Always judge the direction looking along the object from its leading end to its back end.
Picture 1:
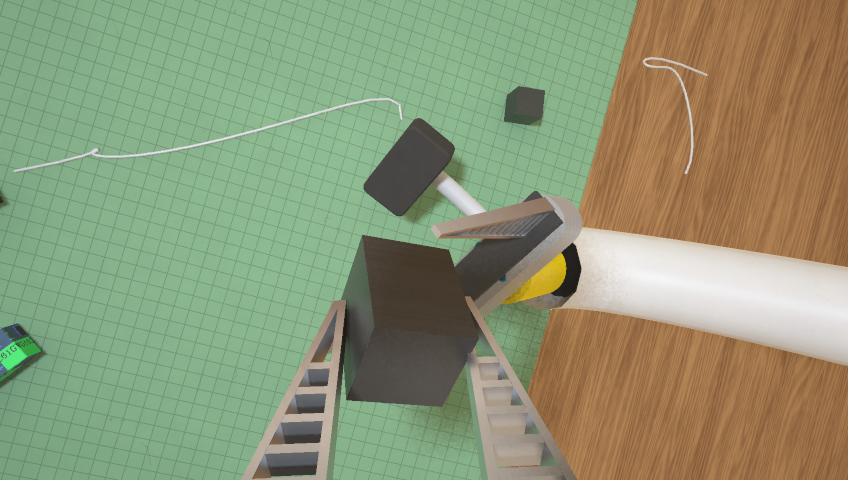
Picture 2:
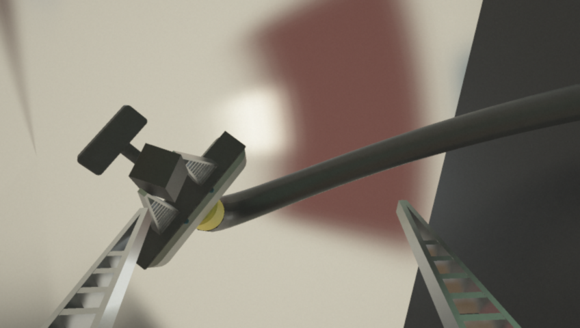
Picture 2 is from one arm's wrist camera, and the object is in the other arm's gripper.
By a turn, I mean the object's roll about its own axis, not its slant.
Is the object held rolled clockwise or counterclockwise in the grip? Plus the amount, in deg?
19° counterclockwise
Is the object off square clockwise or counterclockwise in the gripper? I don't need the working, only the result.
Counterclockwise
